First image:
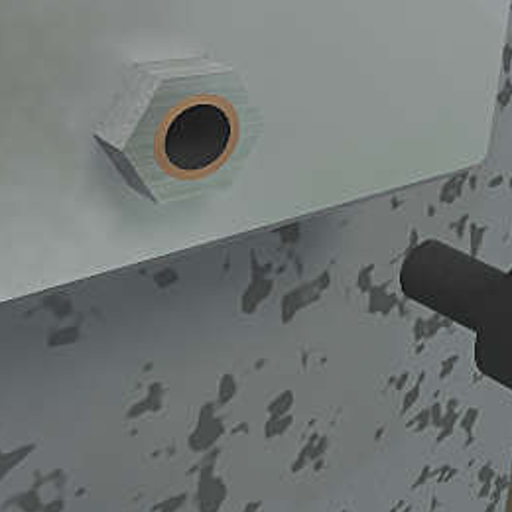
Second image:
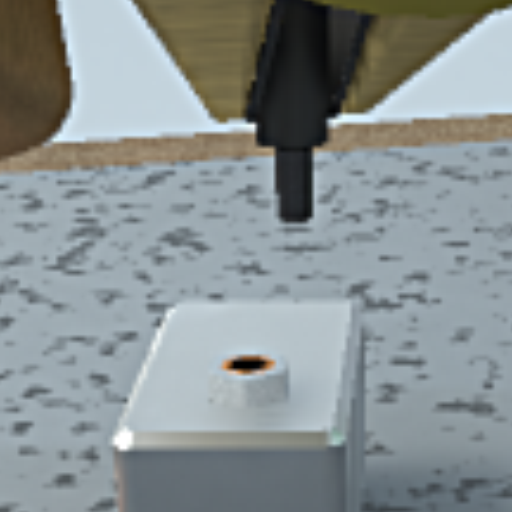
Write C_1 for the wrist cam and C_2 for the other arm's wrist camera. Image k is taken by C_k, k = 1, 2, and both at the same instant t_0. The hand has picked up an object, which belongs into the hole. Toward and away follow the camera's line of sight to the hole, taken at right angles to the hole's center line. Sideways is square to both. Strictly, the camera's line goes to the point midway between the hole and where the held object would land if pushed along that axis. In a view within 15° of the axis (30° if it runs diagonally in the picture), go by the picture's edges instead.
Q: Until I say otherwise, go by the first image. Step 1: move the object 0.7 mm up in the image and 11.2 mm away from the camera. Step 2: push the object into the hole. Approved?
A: Not yet. That move goes the wrong way. Tilt the object's back end 3° towards the camera, pivoting on its leading end. Move the object 0.7 mm up in the image and 11.2 mm towards the camera. Then slide it straight in.
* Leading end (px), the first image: (415, 264)
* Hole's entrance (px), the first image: (198, 137)
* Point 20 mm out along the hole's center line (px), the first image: (353, 221)
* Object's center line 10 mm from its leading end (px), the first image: (506, 309)
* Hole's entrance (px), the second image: (248, 364)
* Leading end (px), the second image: (295, 220)
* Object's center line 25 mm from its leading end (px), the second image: (290, 38)
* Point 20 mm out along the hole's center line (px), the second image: (241, 229)
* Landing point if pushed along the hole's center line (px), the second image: (299, 345)
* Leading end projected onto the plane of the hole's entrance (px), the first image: (278, 189)
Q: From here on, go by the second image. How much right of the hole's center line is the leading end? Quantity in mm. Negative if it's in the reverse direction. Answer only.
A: +7.9
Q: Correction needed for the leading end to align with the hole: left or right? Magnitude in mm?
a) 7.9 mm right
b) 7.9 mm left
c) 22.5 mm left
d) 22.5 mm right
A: b
